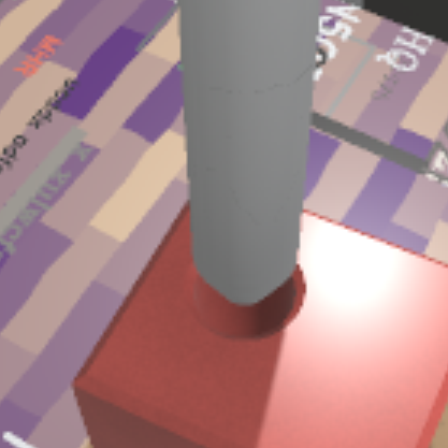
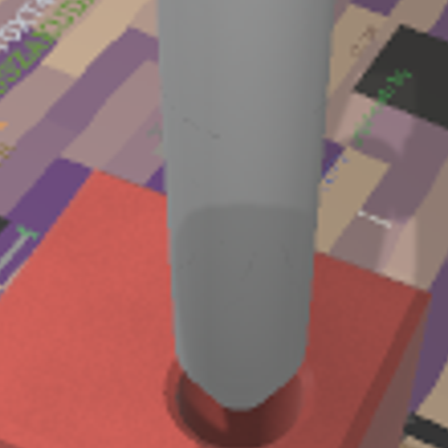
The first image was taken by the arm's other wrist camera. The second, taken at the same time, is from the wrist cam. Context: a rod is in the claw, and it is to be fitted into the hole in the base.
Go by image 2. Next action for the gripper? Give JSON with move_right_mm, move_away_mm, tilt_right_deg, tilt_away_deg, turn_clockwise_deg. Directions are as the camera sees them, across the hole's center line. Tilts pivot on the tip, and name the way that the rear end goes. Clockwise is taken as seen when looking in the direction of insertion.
{"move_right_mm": 0.0, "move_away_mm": -0.1, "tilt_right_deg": 0, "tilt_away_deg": 0, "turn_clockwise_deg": 0}
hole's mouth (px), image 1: (244, 286)
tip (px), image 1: (244, 284)
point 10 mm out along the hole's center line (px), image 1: (245, 252)
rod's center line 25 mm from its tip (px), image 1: (246, 188)
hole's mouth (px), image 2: (239, 388)
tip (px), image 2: (239, 383)
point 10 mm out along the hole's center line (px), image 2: (240, 344)
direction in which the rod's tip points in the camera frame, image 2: [0.00, 0.65, 0.76]
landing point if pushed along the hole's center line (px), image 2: (239, 388)
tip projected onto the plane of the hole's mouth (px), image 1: (244, 287)
